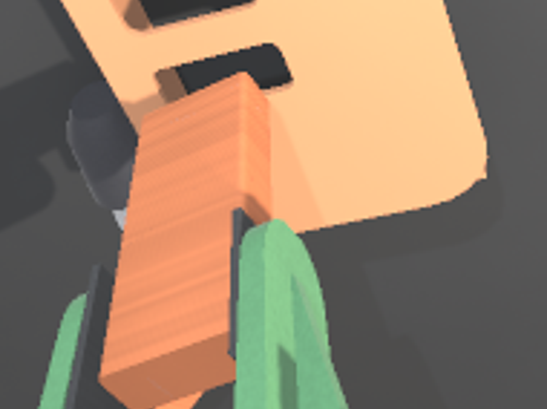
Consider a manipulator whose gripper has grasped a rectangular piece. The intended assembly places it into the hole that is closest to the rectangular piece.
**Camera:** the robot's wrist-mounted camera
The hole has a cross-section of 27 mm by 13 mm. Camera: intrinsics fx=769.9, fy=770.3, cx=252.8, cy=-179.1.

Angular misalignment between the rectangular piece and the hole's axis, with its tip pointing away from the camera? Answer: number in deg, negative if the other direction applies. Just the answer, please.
0.6
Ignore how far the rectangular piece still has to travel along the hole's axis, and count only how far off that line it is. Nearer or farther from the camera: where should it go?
nearer
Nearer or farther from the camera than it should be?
farther
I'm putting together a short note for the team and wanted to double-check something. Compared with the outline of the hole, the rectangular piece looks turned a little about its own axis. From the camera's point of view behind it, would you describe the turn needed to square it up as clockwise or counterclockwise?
Clockwise
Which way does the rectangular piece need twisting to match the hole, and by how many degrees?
Clockwise, 11.0°
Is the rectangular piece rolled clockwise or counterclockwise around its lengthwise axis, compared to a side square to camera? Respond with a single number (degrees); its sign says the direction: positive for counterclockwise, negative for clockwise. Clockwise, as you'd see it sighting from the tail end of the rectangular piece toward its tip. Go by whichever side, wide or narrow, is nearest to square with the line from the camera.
35.0
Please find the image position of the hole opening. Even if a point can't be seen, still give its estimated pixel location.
(223,80)
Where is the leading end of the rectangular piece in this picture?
(205,111)
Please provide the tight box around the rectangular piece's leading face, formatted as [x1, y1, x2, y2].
[139, 70, 272, 149]
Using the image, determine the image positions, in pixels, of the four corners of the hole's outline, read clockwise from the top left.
(148,72), (276,40), (297,87), (172,117)
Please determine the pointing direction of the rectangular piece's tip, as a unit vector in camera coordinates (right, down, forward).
[0.00, -0.44, 0.90]
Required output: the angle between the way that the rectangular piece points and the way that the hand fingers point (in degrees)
0.0°
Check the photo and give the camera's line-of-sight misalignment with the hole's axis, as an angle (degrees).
45.0°
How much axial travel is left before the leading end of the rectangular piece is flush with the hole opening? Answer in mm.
4.7 mm
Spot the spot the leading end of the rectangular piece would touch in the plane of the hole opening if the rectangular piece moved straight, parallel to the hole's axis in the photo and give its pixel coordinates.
(207,93)
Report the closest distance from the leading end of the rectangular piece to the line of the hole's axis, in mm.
4.9 mm
